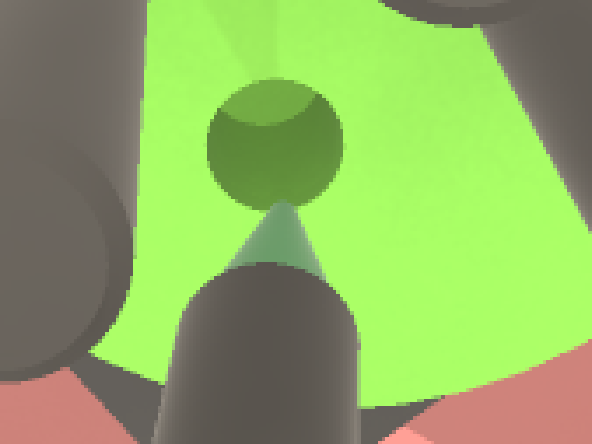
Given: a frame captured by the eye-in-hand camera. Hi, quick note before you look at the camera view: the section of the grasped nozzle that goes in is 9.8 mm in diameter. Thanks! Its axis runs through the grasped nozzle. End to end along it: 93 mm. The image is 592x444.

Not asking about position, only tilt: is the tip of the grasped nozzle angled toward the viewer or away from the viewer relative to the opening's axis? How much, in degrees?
0°

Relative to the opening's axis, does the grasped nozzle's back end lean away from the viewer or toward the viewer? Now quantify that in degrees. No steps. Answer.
0°

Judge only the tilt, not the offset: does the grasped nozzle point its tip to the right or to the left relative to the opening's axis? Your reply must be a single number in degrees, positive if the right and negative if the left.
5

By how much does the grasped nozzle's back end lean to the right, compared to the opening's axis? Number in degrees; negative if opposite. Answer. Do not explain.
-5

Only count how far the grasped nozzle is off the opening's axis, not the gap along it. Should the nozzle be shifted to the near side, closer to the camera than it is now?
Yes

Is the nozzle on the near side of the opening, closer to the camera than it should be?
No
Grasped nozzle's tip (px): (283, 213)
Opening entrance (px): (275, 146)
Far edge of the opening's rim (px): (284, 211)
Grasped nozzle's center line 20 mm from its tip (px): (269, 327)
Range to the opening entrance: 15.0 cm
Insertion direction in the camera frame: [0.00, -0.45, 0.89]
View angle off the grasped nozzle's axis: 21°
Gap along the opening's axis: 10.3 mm
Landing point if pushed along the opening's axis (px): (276, 167)
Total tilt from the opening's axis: 5°
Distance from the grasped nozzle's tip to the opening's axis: 1.7 mm
